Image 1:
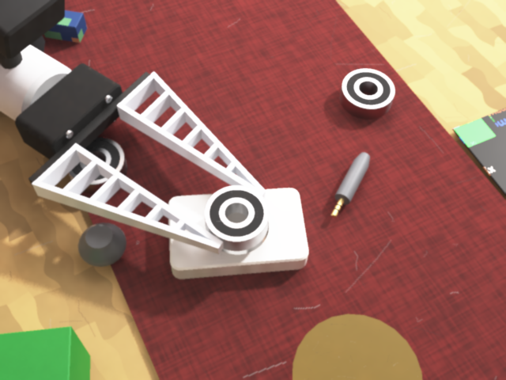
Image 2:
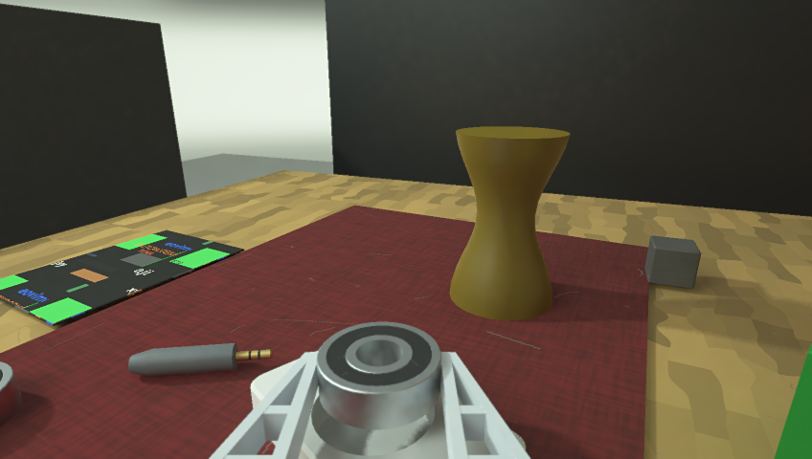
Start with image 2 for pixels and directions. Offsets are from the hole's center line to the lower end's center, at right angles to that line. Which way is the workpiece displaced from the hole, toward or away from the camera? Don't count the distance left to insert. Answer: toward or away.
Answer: away

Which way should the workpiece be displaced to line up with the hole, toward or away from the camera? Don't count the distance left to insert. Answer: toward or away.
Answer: toward

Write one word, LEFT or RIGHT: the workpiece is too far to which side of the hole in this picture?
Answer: RIGHT

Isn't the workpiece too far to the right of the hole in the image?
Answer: Yes

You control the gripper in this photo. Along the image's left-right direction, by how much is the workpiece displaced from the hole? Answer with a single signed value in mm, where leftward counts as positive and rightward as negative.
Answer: -2.1 mm
